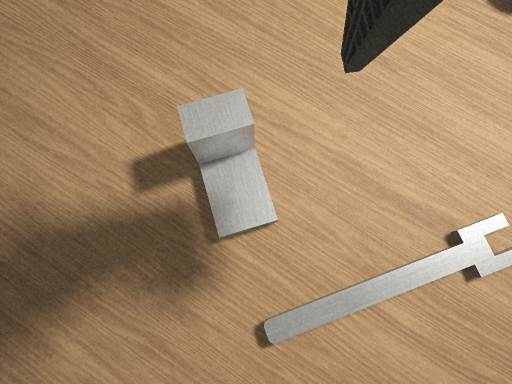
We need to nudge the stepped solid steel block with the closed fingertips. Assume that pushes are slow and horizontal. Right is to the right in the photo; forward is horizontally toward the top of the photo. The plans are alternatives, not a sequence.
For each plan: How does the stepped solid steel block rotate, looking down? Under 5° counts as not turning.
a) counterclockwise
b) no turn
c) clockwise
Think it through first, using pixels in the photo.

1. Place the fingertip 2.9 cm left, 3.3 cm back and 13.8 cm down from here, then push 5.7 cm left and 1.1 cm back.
Center of mass: [225, 151]
Path: [284, 180] to [223, 191]
Looking along the push, its line passes 3.2 cm left of the center of mass.
Pushing on the left turns it clockwise.
Answer: c

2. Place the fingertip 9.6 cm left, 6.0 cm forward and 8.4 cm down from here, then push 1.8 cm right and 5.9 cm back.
Center of mass: [225, 151]
Path: [208, 59] to [228, 122]
Looking along the push, its line passes 0.8 cm left of the center of mass.
Pushing on the left turns it clockwise.
Answer: c
